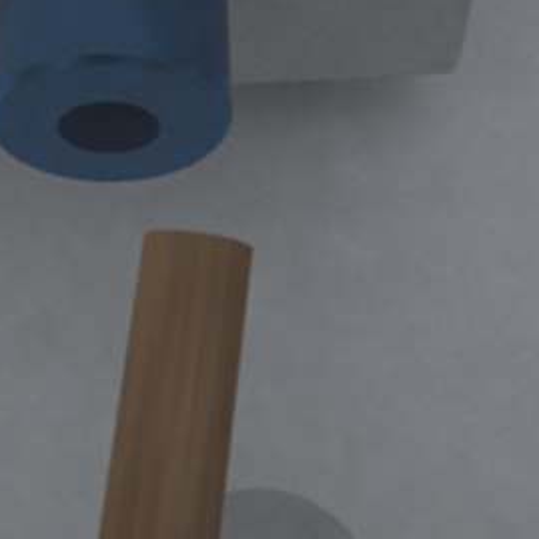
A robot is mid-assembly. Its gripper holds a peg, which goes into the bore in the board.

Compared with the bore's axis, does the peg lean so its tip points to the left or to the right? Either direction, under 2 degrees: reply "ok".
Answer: right

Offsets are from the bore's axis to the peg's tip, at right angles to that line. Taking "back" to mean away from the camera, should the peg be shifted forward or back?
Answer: back

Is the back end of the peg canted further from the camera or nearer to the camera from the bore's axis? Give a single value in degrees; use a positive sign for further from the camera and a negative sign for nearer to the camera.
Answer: 15

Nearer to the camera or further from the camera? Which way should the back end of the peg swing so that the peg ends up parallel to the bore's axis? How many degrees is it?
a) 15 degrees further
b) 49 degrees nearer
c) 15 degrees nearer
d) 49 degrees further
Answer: c

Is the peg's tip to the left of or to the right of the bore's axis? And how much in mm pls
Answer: 4.3 mm right

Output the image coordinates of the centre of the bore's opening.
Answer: x=108, y=128

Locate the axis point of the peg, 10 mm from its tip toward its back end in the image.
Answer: x=166, y=483

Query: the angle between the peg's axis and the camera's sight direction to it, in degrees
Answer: 80

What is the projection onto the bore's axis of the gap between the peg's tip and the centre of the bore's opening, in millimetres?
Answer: 7.6

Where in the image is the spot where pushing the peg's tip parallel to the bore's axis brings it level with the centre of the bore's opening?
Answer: x=195, y=97

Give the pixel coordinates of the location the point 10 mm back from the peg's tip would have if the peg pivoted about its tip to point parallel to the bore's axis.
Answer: x=203, y=476

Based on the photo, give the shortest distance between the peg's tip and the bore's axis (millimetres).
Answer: 5.3
